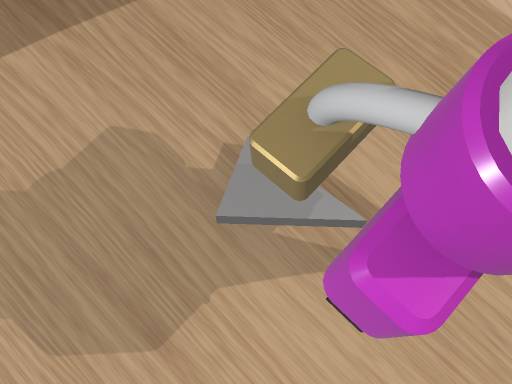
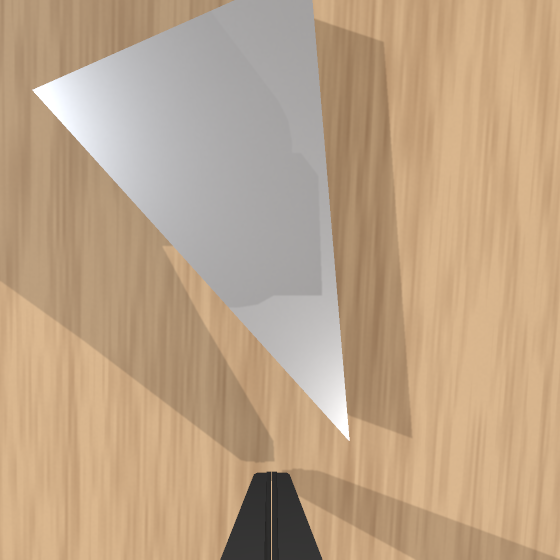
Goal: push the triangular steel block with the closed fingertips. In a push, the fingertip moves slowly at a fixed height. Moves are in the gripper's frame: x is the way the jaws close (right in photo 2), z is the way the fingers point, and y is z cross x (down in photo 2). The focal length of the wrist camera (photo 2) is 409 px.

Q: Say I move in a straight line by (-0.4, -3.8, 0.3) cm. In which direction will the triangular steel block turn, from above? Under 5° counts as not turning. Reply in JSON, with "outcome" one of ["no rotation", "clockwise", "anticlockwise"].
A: {"outcome": "anticlockwise"}

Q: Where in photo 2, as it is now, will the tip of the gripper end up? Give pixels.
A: (251, 302)

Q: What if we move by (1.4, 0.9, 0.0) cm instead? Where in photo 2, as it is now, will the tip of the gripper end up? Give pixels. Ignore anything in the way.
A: (334, 514)
